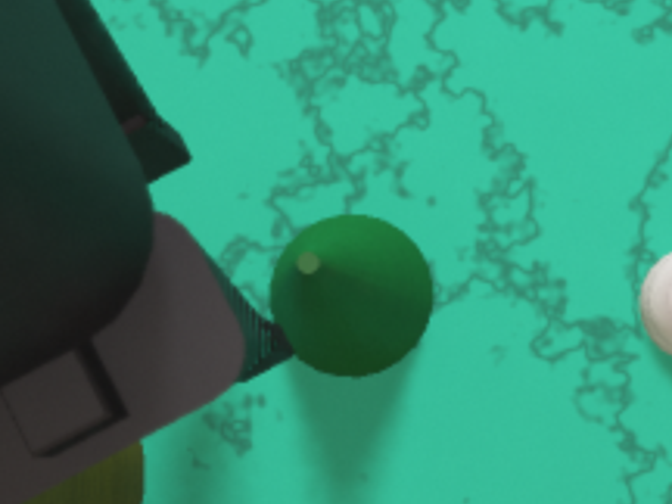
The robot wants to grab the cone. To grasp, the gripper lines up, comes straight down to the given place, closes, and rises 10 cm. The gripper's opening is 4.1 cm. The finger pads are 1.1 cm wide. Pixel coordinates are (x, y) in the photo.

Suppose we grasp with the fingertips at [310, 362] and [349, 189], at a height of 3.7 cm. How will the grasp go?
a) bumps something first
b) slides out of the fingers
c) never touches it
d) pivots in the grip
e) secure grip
e
